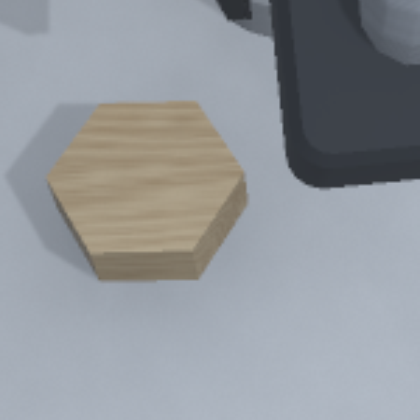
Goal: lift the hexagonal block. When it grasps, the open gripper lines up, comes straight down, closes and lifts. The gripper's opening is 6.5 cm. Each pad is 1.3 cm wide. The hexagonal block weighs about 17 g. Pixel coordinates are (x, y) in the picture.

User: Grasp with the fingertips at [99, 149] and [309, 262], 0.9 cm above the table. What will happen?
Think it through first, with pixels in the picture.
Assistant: Way in: a finger hits the hexagonal block at [80, 153].
Answer: A finger hits the hexagonal block on the way in.
